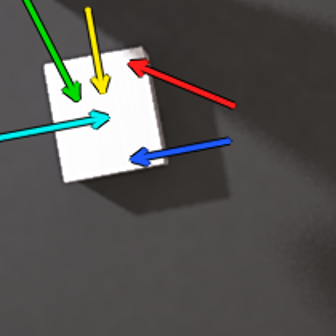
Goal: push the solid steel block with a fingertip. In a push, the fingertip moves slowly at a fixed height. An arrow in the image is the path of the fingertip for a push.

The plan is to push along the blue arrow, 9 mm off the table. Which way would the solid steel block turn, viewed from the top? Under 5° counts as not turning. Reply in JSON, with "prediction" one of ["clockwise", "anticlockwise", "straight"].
{"prediction": "clockwise"}
